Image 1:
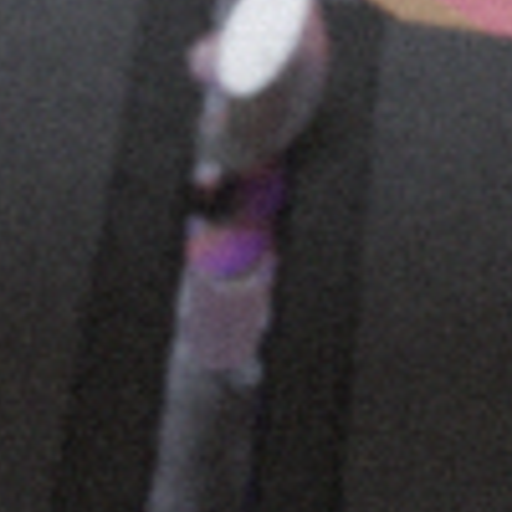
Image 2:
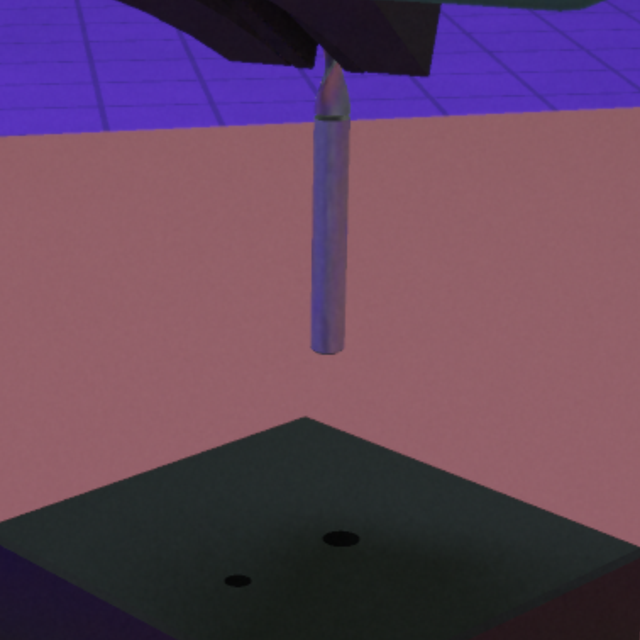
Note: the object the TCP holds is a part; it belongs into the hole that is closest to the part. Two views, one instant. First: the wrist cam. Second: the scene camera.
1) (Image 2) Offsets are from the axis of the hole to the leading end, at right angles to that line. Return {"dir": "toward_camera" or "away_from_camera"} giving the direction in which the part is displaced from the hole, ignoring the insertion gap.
{"dir": "toward_camera"}
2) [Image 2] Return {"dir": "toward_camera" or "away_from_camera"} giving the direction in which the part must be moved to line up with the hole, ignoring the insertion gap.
{"dir": "away_from_camera"}
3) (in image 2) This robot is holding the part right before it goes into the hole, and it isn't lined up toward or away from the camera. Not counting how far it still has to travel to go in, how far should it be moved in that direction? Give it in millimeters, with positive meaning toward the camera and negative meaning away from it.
-2.3 mm
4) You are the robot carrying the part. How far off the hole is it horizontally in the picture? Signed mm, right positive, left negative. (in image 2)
-2.0 mm
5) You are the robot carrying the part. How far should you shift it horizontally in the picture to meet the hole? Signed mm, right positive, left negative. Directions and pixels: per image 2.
+2.0 mm
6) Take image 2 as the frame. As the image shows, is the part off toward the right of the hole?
No
